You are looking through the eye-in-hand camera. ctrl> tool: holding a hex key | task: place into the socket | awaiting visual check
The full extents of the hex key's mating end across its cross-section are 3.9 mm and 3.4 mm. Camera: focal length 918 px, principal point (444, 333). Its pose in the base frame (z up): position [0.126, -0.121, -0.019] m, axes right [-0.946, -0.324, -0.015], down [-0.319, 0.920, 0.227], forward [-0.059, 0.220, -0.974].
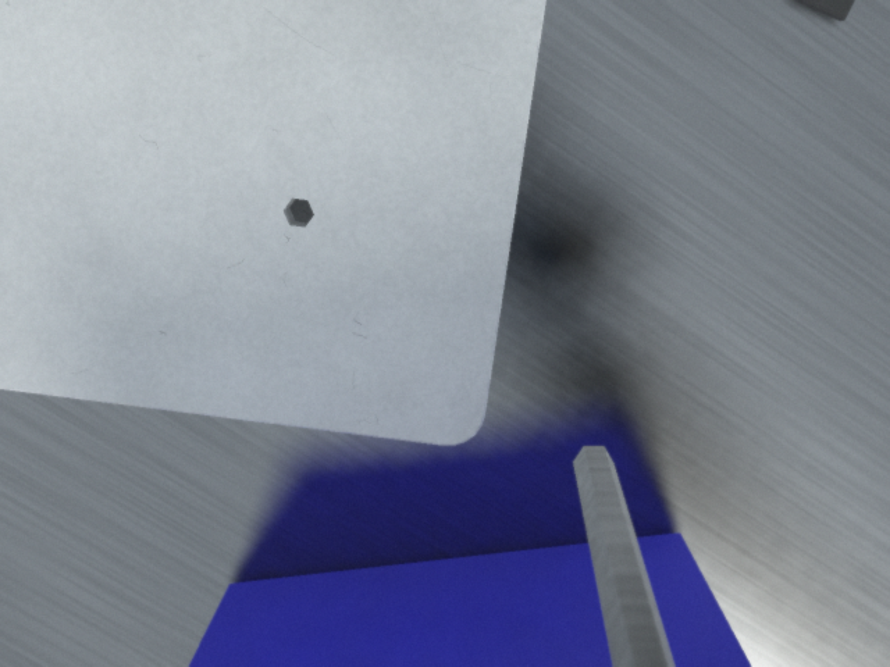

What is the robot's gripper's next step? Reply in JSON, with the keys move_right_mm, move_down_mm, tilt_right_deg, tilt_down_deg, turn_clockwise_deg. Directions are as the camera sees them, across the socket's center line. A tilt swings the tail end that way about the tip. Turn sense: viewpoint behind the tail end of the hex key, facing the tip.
{"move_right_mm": -34.8, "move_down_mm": -20.6, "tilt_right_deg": 3, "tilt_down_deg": -2, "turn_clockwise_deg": 7}
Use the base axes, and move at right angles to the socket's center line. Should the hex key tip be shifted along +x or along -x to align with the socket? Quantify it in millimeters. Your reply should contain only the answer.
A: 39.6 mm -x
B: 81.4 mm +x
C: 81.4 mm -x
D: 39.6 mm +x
D
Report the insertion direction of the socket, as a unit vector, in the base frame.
[0.00, 0.00, -1.00]
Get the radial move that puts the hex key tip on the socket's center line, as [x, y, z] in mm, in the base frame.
[39.6, -8.2, 0.0]
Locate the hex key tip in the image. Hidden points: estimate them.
(593, 461)
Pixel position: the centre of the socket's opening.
(298, 212)
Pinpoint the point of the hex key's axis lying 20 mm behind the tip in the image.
(618, 561)
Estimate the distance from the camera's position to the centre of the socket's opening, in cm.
12.6 cm
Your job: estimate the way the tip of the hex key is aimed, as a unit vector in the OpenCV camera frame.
[0.06, -0.25, 0.97]
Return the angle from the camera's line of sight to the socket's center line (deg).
11
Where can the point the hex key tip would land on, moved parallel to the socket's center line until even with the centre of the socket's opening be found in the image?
(554, 362)
